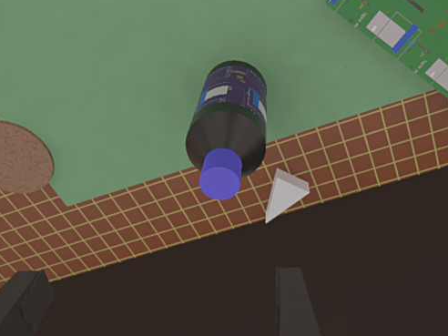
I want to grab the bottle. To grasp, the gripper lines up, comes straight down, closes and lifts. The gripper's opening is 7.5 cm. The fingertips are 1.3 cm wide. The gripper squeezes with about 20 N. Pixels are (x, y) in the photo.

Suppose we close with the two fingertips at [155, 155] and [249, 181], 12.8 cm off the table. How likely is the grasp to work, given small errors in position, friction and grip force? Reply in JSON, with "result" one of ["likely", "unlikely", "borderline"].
{"result": "borderline"}
